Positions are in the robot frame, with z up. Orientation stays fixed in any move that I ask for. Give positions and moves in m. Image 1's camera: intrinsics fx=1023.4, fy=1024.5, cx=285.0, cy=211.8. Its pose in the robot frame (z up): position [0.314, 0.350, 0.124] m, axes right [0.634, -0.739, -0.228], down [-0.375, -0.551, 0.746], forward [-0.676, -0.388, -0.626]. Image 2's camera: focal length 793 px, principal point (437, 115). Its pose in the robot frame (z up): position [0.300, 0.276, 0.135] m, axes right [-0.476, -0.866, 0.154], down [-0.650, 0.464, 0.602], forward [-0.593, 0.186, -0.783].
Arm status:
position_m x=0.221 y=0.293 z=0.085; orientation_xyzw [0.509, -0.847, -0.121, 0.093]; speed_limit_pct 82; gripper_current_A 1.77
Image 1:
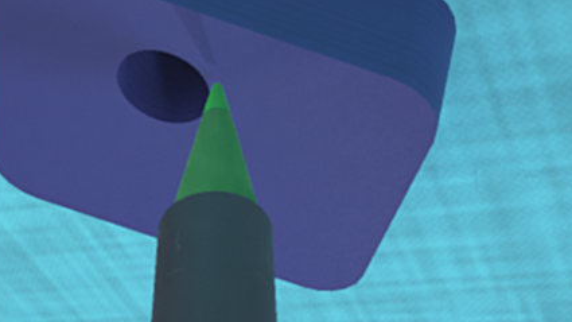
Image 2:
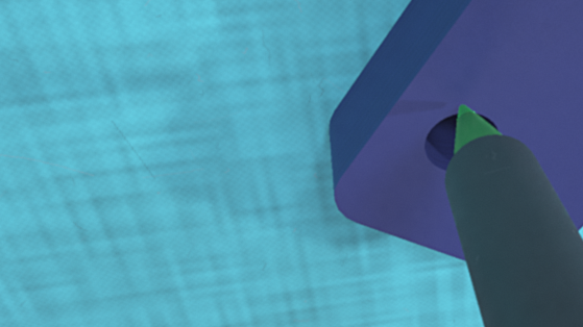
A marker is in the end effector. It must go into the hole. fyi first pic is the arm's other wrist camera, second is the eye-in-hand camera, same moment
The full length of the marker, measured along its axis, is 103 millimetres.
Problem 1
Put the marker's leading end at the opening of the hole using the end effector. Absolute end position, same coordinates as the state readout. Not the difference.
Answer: x=0.210 y=0.298 z=0.083
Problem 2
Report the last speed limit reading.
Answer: 82%
